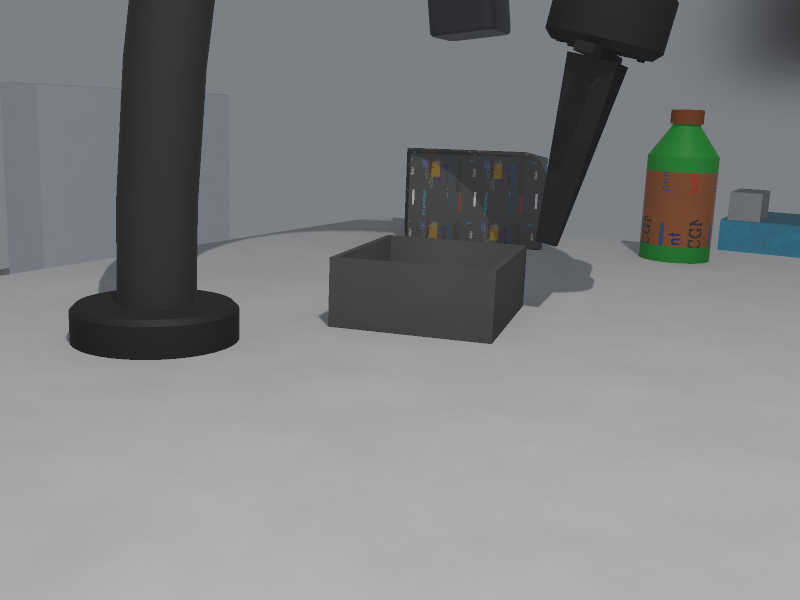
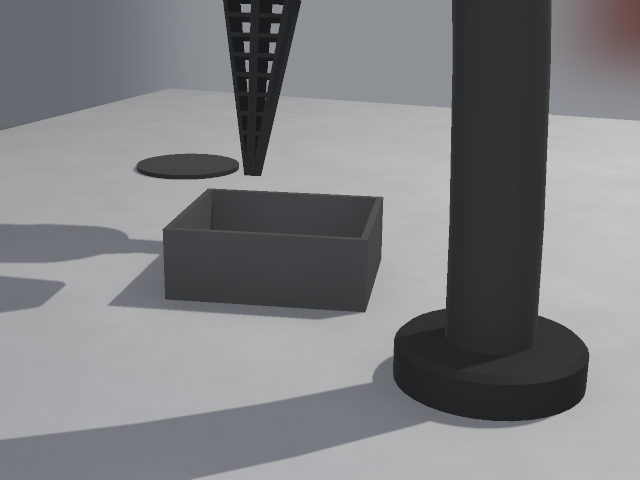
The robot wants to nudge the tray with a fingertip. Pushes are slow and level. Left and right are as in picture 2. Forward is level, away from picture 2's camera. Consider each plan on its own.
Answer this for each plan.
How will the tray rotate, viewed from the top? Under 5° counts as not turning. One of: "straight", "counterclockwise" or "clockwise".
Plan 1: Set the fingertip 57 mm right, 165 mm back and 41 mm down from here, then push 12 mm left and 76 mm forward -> counterclockwise
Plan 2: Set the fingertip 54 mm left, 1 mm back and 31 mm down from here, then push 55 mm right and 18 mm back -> clockwise
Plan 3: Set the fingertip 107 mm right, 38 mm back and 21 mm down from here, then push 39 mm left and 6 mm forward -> counterclockwise
